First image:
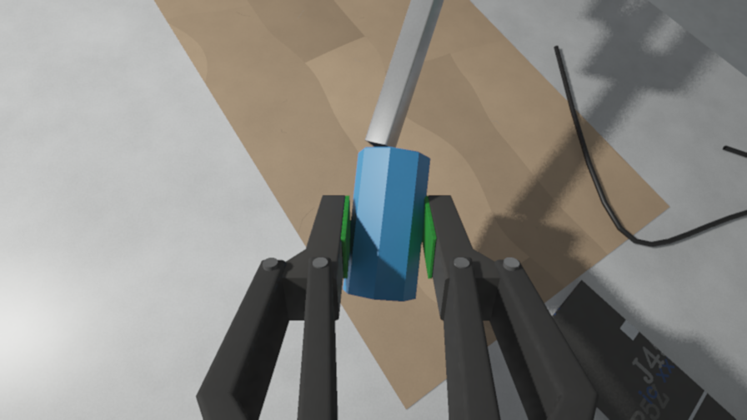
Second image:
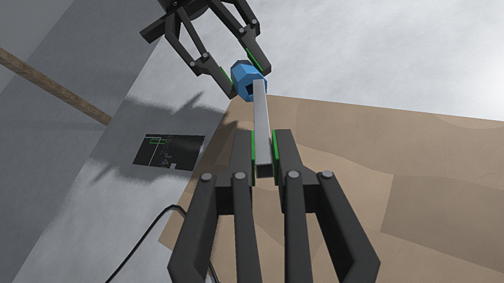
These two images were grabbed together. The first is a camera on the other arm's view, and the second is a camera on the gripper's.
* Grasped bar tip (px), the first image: (379, 146)
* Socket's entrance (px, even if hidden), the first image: (395, 155)
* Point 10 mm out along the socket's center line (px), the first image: (398, 131)
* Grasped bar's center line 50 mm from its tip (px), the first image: (417, 30)
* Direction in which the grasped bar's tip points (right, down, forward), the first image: [-0.31, 0.95, -0.04]
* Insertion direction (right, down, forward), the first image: [-0.11, 0.99, -0.05]
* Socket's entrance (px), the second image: (252, 89)
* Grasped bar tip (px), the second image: (258, 84)
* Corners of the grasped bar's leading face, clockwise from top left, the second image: (252, 79), (263, 78), (264, 89), (253, 90)
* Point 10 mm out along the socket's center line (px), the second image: (254, 92)
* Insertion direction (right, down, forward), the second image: [-0.19, -0.47, 0.86]
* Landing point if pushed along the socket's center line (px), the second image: (258, 83)
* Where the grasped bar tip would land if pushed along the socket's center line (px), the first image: (379, 152)
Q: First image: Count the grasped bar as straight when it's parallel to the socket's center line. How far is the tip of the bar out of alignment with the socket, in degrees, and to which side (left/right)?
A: 12 degrees, left
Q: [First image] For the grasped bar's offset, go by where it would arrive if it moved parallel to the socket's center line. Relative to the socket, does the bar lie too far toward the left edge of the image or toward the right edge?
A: It lies too far toward the left edge.
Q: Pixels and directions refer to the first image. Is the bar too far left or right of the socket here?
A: left
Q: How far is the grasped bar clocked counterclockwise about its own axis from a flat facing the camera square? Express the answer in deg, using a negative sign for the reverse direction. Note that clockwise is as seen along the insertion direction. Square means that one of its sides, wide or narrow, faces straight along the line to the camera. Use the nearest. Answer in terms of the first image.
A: -27
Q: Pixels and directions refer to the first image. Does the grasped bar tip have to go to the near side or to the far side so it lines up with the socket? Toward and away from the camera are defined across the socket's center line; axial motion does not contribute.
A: Far side
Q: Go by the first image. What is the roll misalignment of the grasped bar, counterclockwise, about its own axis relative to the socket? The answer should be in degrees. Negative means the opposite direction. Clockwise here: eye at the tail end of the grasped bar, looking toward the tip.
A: -15
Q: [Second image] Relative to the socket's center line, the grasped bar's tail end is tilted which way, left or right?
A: Left
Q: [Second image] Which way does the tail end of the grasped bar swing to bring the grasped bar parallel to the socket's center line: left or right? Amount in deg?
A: Right, 10°
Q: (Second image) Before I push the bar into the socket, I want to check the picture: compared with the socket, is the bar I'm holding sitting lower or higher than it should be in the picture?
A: higher
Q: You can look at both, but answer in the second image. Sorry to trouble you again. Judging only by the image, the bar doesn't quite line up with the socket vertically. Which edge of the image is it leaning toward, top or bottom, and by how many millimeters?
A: Top, 4.7 mm
